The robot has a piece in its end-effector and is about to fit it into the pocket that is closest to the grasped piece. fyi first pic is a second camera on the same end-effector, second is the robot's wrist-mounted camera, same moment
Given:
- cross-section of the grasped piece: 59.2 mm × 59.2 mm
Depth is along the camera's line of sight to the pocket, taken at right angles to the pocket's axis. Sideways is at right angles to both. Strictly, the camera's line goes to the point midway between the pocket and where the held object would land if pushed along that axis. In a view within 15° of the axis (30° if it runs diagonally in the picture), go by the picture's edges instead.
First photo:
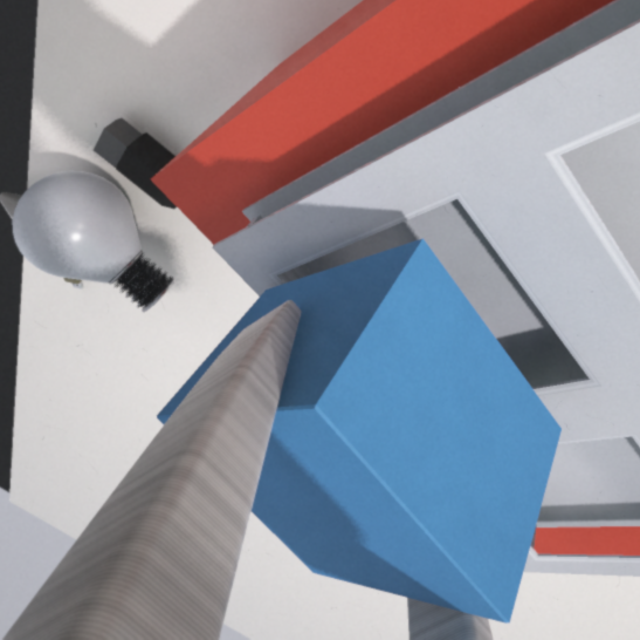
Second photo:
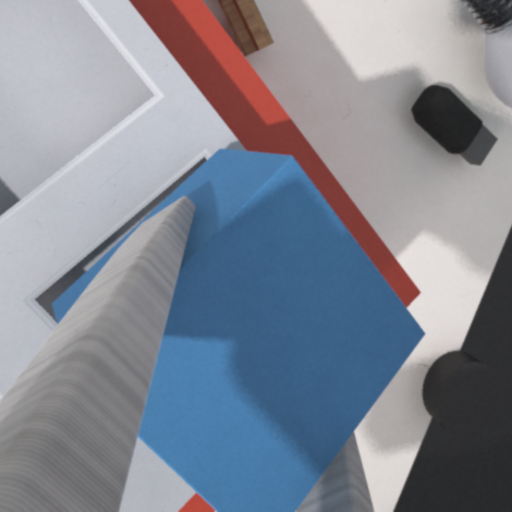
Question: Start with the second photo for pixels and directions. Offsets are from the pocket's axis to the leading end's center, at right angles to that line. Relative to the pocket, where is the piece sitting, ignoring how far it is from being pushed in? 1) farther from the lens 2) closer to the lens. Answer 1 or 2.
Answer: 2
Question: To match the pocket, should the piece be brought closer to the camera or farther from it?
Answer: Farther
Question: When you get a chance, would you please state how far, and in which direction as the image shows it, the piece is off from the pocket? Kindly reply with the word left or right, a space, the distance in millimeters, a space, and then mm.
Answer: right 5.2 mm
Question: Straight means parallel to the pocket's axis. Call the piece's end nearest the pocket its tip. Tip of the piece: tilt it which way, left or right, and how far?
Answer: 8° to the right
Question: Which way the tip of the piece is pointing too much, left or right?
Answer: It points too much to the left.
